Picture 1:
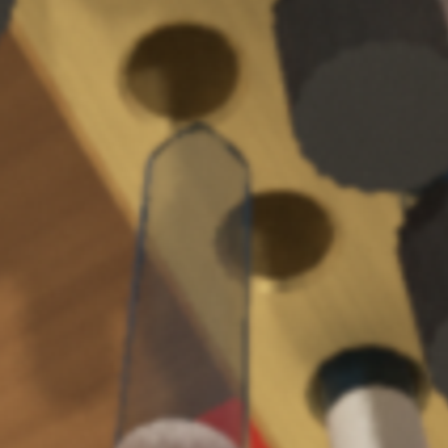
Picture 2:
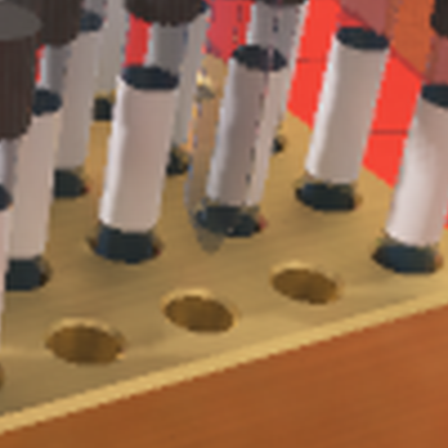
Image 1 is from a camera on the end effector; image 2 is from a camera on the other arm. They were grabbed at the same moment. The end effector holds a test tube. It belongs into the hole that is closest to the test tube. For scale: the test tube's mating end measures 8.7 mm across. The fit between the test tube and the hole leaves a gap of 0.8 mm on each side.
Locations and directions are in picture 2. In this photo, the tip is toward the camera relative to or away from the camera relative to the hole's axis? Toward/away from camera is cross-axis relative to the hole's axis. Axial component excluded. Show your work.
Picture 2: tip at (208, 249), hole at (200, 310)
Picture 1: tip at (200, 132), hole at (183, 77)
Let g be the gap along the axis, d the offset away from picture 2's camera, and s the offset to the right in picture 2
s ≈ -0.5 mm
In picture 2 it looks 8.8 mm out along the axis: 0.84 g + 0.54 d = 8.8
In picture 1 it looks 0.9 mm across the axis (right is positive): 0.94 d - 0.35 s = 0.9
Solving: g = 10.0 mm, d = 0.8 mm
Answer: Away

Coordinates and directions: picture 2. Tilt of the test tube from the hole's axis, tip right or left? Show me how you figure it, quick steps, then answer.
Tip at (208, 249)
30 mm back along its center line: (236, 66)
If it were straight, that would be at (244, 57)
The difference has a component of 6.0 px left
At about 7.56 px/mm, that's 6.0 / 7.56 = 0.8 mm
Its tail end leans asin(0.8 / 30) = 2° that way, so its tip points right
Answer: Right

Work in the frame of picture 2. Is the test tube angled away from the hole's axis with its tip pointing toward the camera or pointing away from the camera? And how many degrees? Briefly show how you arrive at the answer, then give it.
Tip at (208, 249)
30 mm back along its center line: (236, 66)
If it were straight, that would be at (244, 57)
The difference has a component of 9.6 px toward the camera
At about 3.24 px/mm, that's 9.6 / 3.24 = 3.0 mm
Its tail end leans asin(3.0 / 30) = 6° that way, so its tip points away from the camera
Answer: Away, 6°
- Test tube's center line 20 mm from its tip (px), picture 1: (192, 258)
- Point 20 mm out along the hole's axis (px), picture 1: (196, 201)
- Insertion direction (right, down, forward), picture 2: [-0.12, 0.79, 0.61]
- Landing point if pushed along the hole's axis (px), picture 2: (197, 306)
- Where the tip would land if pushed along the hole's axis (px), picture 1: (193, 74)

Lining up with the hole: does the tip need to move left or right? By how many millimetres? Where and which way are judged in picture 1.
Left, 0.9 mm

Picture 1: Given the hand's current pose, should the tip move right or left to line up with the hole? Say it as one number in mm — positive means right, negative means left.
-0.9
